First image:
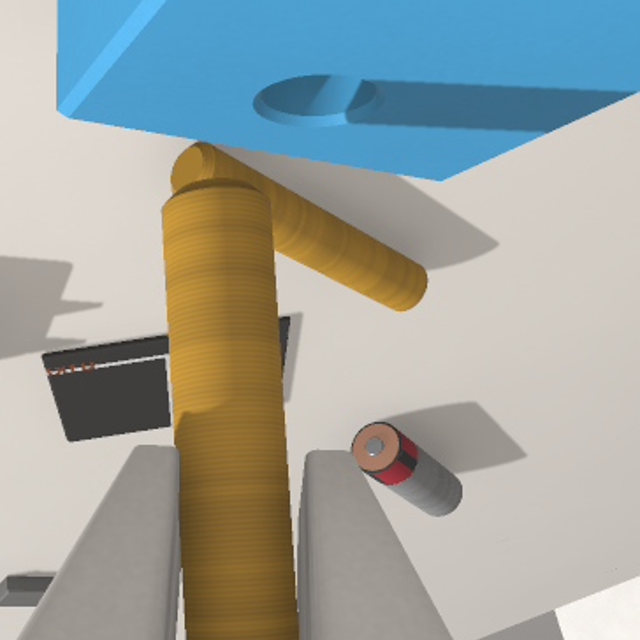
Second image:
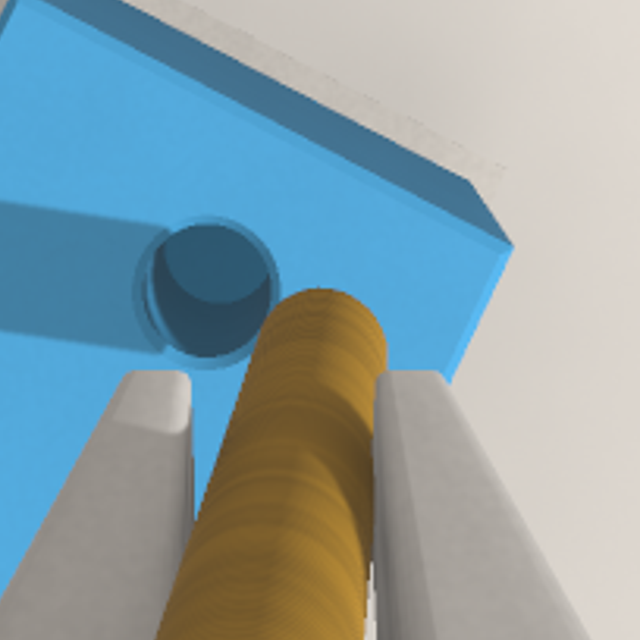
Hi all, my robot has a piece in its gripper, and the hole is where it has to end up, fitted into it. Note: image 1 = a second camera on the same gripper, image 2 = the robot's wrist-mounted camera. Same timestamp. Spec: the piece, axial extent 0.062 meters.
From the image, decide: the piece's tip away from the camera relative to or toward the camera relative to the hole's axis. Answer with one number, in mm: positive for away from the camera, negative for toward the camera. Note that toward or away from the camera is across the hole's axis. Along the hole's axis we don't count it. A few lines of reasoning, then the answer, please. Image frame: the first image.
Leading end at [214, 193], hole at [318, 102]
Gap along the axis ≈ 9.2 mm
Pushed straight in, it lands at [216, 93]
Its miss has a component of 11.6 px toward the camera
Scale that way ≈ 4.4 px/mm
Offset = 11.6 / 4.4 = 2.6 mm
=> -2.6
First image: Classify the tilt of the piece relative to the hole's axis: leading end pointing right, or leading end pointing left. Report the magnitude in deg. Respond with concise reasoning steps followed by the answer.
Leading end at [214, 193]
30 mm back along its center line: [235, 521]
If it were straight, that would be at [211, 522]
The difference has a component of 24.6 px right
At about 11.1 px/mm, that's 24.6 / 11.1 = 2.2 mm
Its tail end leans asin(2.2 / 30) = 4° that way, so its leading end points left
=> 4° left
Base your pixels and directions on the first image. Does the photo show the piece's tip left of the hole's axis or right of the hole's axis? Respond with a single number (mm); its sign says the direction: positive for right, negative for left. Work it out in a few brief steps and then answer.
Leading end at [214, 193], hole at [318, 102]
Gap along the axis ≈ 9.2 mm
Pushed straight in, it lands at [216, 93]
Its miss has a component of 102.3 px left
Scale that way ≈ 10.89 px/mm
Offset = 102.3 / 10.89 = 9.4 mm
=> -9.4
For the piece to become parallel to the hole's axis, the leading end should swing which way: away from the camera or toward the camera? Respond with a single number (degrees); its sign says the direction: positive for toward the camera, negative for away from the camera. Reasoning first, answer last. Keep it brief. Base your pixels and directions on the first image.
If it were straight, the piece would be seen about 73° from end-on
It's seen about 69° from end-on
Its tail end leans 73 - 69 = 4° toward the camera, so its leading end points away from the camera
=> 4
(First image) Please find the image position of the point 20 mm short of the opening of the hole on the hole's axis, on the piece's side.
[315, 317]
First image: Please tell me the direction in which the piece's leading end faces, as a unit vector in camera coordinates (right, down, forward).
[-0.06, -1.00, 0.07]
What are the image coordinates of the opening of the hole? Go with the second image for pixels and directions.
[206, 292]
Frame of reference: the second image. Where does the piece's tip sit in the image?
[323, 349]
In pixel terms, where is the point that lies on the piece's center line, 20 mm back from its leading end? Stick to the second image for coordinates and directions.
[303, 443]
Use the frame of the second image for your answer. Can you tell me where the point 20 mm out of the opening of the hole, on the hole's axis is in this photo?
[190, 349]
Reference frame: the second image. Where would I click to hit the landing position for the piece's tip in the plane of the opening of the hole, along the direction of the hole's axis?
[322, 323]
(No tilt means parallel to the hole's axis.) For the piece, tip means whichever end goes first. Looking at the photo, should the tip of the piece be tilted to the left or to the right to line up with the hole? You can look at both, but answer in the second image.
To the left.
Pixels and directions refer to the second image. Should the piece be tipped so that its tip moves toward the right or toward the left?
Its tip should move toward the left.
